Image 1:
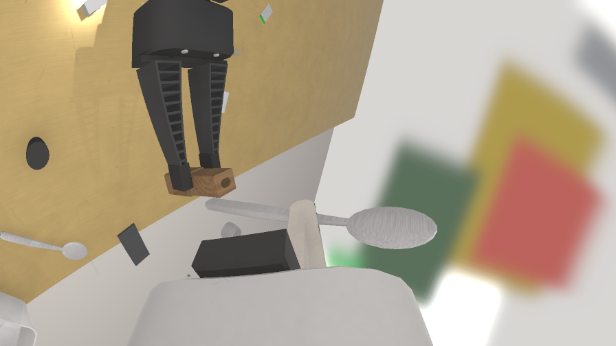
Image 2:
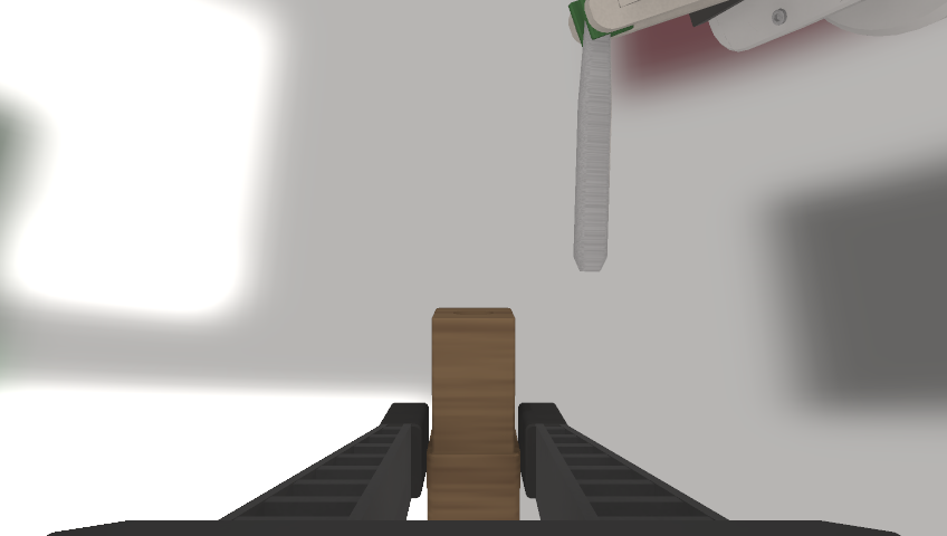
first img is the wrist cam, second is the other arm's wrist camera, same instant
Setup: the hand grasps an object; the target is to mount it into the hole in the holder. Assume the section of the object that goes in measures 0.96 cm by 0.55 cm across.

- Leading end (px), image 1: (207, 203)
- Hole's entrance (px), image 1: (225, 182)
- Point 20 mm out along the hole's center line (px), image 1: (245, 183)
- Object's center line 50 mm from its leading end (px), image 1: (270, 213)
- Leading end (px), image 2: (589, 271)
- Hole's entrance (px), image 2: (473, 312)
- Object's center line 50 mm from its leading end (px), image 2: (595, 89)
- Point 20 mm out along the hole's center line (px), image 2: (473, 240)
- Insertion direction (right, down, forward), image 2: [0.00, 1.00, 0.08]
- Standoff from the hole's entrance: 11.2 mm
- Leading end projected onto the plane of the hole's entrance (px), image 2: (589, 311)
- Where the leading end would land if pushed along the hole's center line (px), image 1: (197, 201)

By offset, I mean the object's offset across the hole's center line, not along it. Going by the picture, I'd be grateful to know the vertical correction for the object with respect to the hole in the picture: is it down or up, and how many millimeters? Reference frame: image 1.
Up, 15.5 mm

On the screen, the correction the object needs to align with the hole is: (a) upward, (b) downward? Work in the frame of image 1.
(a) upward

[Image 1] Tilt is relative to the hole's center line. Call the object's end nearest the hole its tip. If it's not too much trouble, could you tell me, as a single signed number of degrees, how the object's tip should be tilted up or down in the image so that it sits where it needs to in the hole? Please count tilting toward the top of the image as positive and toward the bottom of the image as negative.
-2.1°

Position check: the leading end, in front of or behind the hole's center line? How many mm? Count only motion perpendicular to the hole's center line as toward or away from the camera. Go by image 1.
In front, 28.7 mm

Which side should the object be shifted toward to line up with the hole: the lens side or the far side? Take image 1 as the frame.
the far side

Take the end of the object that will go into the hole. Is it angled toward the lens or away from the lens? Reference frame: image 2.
Toward the lens

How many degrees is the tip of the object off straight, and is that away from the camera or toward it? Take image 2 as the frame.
1.9°, toward the camera
